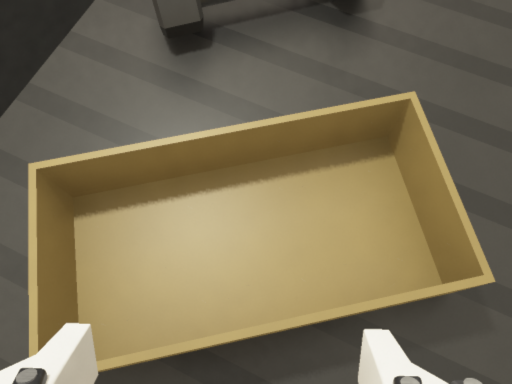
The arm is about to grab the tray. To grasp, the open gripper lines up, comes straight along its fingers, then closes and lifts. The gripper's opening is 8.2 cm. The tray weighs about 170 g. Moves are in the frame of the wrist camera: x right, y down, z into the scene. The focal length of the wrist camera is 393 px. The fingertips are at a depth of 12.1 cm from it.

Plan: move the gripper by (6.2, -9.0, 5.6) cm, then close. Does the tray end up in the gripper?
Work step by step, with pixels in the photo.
Open fingertips: (282, 100) and (465, 102)
Their height above the table: 8.6 cm
Way in: clear.
Between the pads: nothing. They close 4.3 cm short of it.
Answer: No

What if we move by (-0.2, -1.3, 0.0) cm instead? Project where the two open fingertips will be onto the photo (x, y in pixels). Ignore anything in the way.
(89, 307) and (355, 312)

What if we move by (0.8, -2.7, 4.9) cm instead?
(159, 243) and (349, 246)

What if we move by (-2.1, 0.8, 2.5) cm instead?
(66, 343) and (285, 348)
